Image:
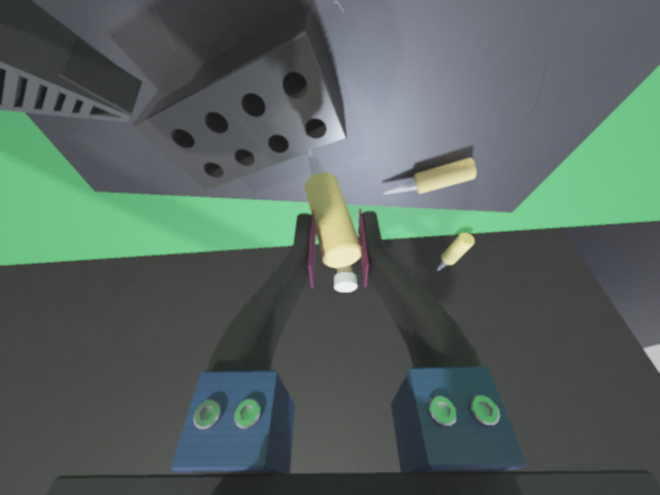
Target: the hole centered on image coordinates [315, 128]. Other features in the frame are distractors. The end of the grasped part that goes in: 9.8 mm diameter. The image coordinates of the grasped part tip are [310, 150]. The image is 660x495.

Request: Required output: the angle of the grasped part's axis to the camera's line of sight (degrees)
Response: 37
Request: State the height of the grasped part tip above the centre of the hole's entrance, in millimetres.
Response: 7.6
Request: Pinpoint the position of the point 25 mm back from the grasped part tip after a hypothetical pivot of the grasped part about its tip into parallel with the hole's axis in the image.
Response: [309, 180]
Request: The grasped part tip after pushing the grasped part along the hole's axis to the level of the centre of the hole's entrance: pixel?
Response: [310, 142]
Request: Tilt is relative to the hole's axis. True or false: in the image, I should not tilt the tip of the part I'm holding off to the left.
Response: True
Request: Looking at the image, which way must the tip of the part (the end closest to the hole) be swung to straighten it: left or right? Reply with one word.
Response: right
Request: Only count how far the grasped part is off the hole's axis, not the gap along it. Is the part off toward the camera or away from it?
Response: away
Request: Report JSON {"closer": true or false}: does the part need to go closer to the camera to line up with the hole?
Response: {"closer": true}
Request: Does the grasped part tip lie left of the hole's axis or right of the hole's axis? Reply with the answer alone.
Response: left
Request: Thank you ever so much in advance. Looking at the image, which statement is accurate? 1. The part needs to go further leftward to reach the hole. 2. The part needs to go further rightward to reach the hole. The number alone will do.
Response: 2
